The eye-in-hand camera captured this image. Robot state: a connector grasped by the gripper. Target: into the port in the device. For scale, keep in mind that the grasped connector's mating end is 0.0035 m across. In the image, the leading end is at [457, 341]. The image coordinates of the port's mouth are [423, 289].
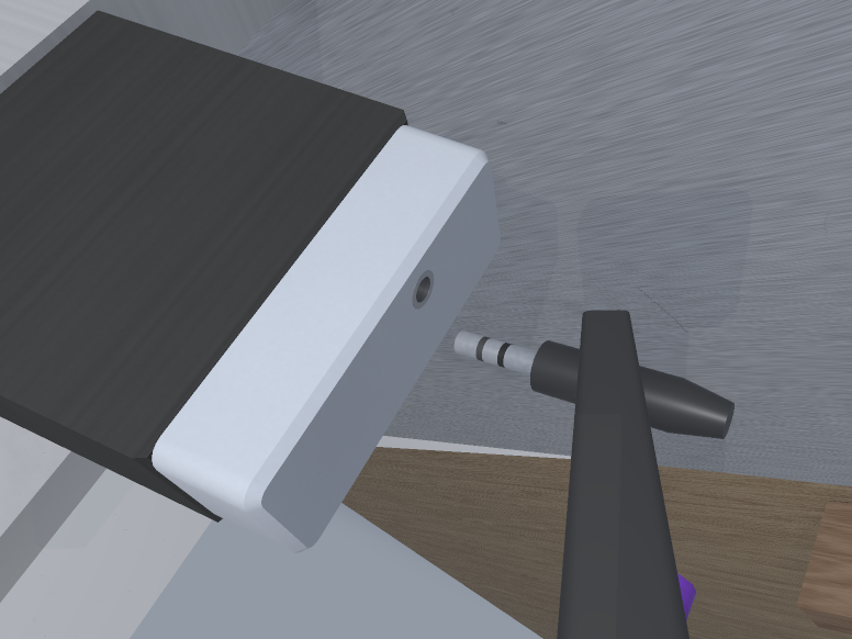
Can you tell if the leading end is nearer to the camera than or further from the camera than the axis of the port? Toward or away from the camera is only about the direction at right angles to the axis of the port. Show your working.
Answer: Leading end at [457, 341], port at [423, 289]
Gap along the axis ≈ 10.5 mm
Pushed straight in, it lands at [395, 316]
Its miss has a component of 16.4 px nearer to the camera
Scale that way ≈ 2.81 px/mm
Offset = 16.4 / 2.81 = 5.8 mm
=> nearer

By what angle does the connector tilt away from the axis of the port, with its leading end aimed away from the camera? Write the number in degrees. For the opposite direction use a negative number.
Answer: 9

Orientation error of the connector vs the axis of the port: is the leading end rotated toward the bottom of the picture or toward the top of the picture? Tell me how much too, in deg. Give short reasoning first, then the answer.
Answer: Leading end at [457, 341]
30 mm back along its center line: [650, 397]
If it were straight, that would be at [649, 416]
The difference has a component of 18.2 px toward the top of the picture
At about 7.41 px/mm, that's 18.2 / 7.41 = 2.5 mm
Its rear end leans asin(2.5 / 30) = 5° that way, so its leading end points toward the bottom of the picture
=> down, 5°

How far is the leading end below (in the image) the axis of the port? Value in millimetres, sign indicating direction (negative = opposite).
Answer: 5.4
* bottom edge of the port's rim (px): [418, 302]
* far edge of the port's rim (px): [428, 292]
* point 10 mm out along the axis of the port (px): [479, 311]
